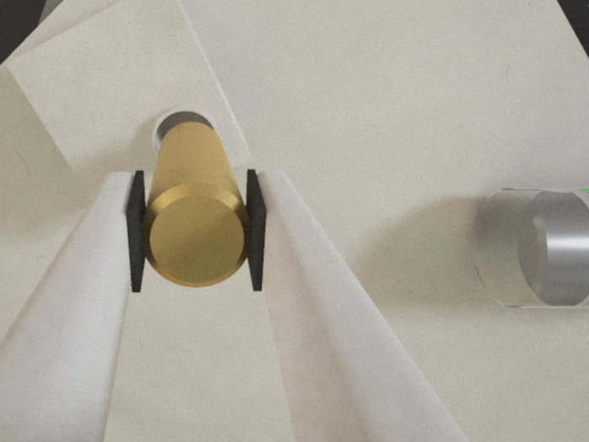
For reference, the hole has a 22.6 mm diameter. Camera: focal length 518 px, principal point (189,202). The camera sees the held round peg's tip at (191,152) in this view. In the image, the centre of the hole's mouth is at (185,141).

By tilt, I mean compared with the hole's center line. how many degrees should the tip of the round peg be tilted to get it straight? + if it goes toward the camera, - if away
+7.0°

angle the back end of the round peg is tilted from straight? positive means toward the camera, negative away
+7.0°

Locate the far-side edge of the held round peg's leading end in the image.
(191,178)

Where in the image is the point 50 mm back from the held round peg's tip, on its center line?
(194,193)

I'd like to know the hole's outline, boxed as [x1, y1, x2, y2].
[154, 111, 216, 170]

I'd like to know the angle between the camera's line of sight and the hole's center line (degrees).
17.4 degrees

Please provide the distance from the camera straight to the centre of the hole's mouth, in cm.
19.1 cm

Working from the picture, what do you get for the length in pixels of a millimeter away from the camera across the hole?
2.6

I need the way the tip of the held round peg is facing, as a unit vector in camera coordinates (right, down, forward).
[-0.01, -0.29, 0.96]

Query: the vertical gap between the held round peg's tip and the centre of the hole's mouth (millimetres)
13 mm

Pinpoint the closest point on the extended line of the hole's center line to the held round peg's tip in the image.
(185,152)
